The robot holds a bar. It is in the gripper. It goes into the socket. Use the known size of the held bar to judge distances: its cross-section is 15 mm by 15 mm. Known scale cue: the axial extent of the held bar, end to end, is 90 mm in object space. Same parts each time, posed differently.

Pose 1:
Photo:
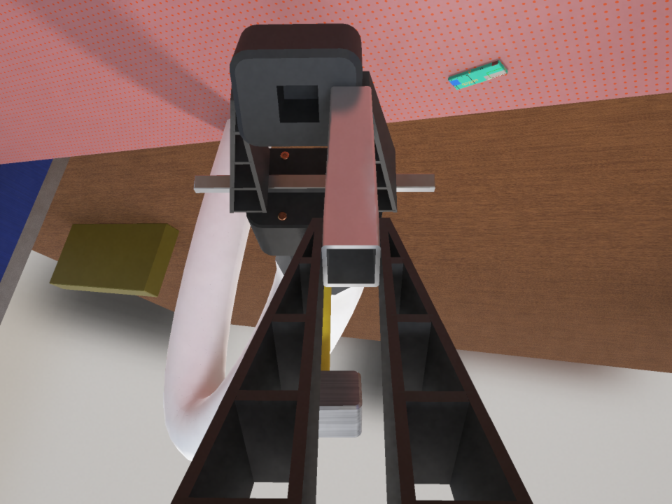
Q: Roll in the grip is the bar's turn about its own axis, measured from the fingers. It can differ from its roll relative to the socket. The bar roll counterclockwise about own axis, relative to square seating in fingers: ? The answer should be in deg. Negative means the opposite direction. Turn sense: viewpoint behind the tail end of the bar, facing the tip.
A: 0

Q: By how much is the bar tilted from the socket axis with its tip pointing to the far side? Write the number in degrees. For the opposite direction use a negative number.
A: 0

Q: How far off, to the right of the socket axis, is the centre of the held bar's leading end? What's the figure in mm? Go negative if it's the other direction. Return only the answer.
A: 20.0
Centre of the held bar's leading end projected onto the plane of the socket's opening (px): (351, 103)
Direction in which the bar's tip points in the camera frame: [0.02, -0.66, 0.75]
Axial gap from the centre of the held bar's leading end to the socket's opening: 1.4 mm

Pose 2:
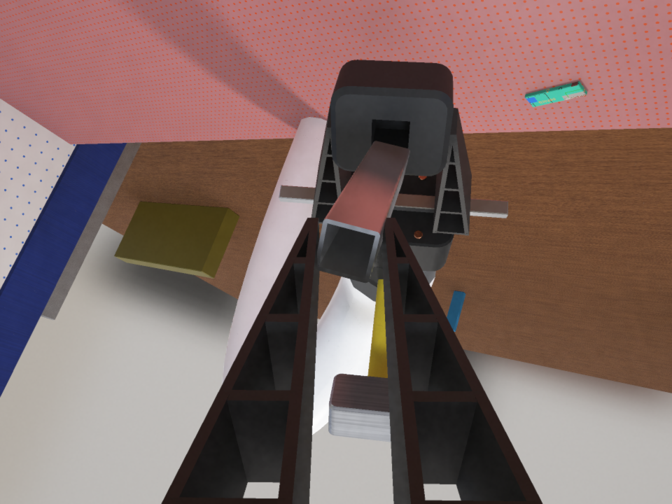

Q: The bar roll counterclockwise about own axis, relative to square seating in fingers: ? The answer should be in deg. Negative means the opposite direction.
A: -12

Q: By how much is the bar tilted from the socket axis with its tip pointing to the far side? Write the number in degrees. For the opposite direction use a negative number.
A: 18

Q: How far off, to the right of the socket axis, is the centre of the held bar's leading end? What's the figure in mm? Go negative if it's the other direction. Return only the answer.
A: 0.6
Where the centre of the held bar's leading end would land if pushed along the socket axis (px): (390, 143)
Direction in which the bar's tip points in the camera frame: [0.20, -0.39, 0.90]
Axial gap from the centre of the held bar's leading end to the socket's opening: 14.4 mm

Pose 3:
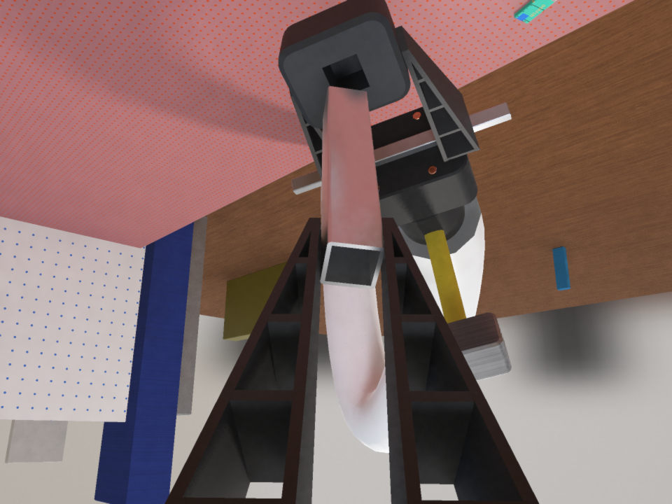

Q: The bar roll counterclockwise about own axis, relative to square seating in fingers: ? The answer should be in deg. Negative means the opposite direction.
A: -10

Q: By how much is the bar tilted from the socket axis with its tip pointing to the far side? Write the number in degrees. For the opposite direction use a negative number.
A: 0

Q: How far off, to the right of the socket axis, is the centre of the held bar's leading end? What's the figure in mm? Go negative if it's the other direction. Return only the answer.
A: -0.8
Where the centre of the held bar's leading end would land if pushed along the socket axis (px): (344, 73)
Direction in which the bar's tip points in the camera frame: [-0.01, -0.65, 0.76]
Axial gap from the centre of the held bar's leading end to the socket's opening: 29.6 mm

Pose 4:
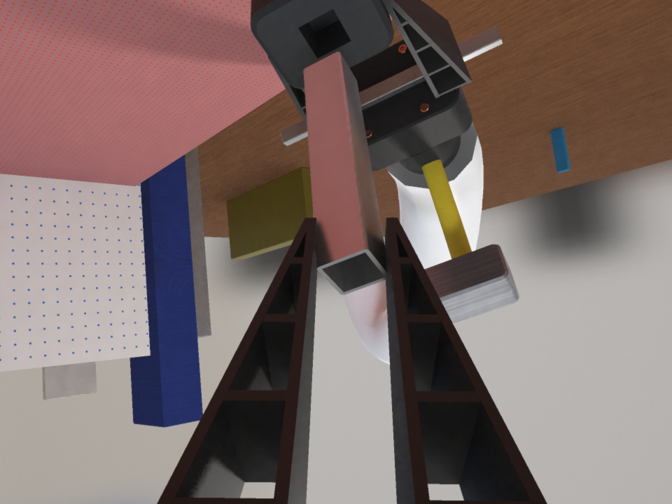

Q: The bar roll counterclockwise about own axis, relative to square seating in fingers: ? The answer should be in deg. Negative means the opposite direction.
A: 27

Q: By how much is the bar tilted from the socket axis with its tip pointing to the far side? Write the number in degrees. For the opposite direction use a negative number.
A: 0

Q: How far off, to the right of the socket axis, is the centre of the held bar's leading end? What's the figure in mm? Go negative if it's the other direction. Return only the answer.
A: 0.1
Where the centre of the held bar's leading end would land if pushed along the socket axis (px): (325, 34)
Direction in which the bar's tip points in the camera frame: [-0.07, -0.77, 0.63]
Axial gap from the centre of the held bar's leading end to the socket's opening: 28.4 mm

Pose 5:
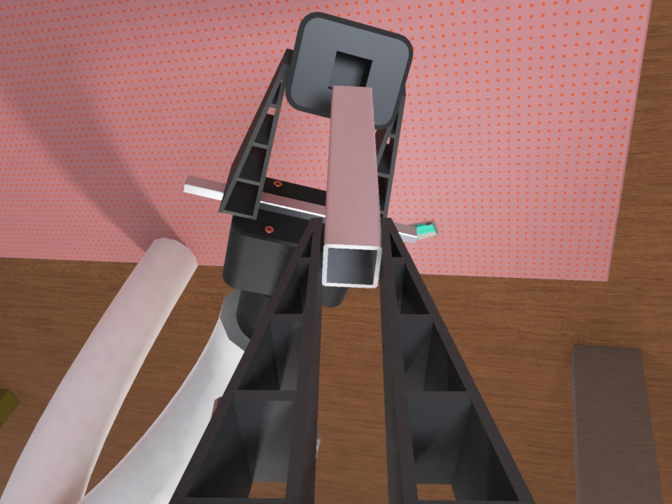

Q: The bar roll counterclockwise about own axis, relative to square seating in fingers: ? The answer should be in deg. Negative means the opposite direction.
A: -4

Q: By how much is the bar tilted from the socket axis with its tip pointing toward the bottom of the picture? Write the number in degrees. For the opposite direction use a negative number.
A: -22

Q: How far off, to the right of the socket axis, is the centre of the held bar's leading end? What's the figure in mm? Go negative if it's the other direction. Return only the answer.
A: -2.3
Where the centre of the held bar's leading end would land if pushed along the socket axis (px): (344, 98)
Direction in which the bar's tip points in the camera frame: [0.02, -0.66, 0.75]

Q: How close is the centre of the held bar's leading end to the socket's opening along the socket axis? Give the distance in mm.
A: Hard to tell from nearly end-on: about 22 to 48 mm. A side view would help.

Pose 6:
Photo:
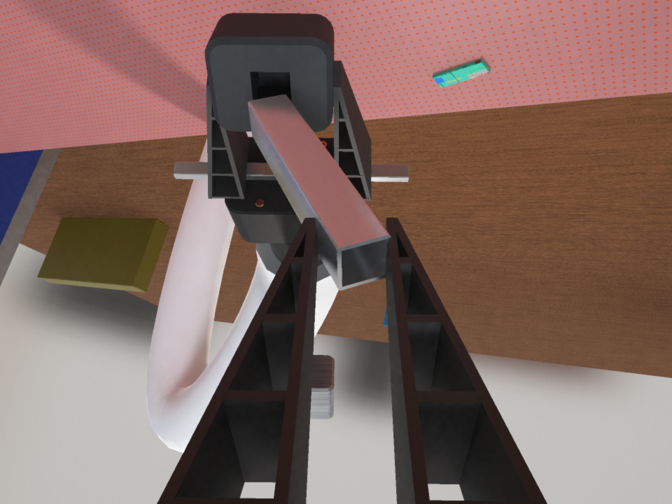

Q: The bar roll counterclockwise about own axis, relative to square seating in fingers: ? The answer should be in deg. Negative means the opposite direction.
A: 0

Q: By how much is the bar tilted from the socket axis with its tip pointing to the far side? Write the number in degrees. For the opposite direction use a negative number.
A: 8

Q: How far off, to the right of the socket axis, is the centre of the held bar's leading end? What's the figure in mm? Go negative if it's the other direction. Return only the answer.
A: 1.4
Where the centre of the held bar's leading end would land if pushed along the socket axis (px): (274, 94)
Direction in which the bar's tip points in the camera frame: [-0.36, -0.60, 0.72]
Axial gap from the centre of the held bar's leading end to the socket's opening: 18.0 mm

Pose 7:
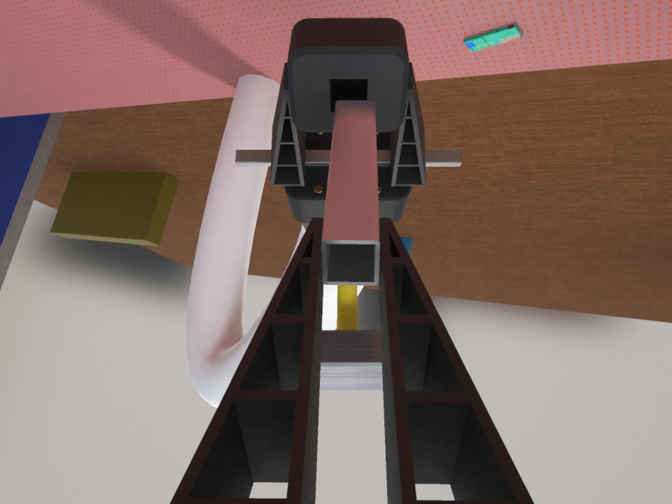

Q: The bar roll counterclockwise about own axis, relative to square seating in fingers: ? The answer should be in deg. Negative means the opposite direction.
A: 0

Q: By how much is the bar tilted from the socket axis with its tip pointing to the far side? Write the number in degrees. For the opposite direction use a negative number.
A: 10

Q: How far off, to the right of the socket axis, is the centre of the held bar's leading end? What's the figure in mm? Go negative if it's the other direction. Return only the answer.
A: 2.6
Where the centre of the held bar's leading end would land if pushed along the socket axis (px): (354, 88)
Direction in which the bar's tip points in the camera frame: [0.04, -0.60, 0.80]
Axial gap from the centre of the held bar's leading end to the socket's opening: 22.2 mm

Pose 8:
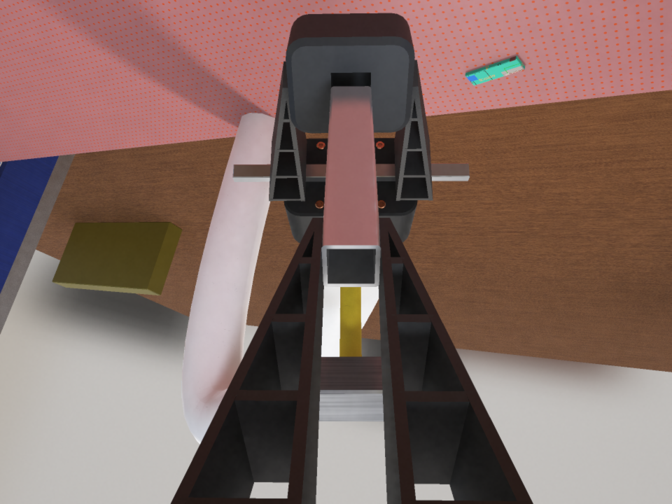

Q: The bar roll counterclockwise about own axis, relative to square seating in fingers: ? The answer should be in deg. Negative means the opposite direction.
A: 0

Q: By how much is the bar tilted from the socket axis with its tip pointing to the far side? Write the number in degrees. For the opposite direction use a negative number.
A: 0

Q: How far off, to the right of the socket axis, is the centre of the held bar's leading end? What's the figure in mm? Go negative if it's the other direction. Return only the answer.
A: 0.0
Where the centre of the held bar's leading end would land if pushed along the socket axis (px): (350, 91)
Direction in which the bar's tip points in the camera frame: [0.02, -0.66, 0.75]
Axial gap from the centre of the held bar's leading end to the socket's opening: 11.3 mm
